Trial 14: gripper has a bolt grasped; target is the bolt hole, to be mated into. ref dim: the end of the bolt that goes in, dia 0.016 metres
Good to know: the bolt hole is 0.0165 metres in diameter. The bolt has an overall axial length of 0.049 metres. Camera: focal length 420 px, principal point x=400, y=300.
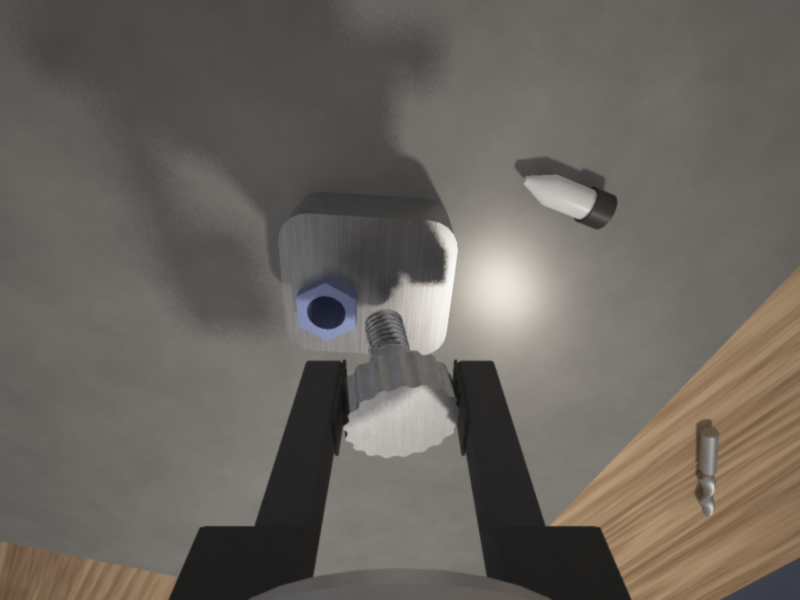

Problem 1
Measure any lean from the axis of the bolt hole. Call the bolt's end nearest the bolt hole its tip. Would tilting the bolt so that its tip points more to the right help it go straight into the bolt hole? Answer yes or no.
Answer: yes
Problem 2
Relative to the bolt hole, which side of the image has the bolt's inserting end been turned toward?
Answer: Left
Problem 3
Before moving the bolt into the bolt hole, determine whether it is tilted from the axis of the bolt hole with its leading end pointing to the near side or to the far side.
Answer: near side
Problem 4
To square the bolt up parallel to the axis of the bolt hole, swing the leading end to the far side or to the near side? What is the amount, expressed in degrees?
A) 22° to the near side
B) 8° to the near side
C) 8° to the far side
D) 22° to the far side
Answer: C
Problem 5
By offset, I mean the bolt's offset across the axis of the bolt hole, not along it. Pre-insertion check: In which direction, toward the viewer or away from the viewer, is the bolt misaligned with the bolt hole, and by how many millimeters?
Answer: Toward the viewer, 5.1 mm
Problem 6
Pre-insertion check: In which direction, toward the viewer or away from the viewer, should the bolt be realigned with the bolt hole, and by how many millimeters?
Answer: Away from the viewer, 5.1 mm
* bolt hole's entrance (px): x=326, y=313
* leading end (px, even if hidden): x=383, y=322
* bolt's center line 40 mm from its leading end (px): x=399, y=402
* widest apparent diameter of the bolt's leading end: 35 px
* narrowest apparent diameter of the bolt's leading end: 26 px
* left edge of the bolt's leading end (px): x=366, y=322
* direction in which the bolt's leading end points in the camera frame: [-0.16, -0.63, 0.76]
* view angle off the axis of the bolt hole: 33°
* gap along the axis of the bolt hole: 7.9 mm
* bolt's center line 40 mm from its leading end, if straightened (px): x=379, y=389
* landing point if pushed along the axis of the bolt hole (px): x=384, y=312
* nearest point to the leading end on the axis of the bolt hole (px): x=323, y=323
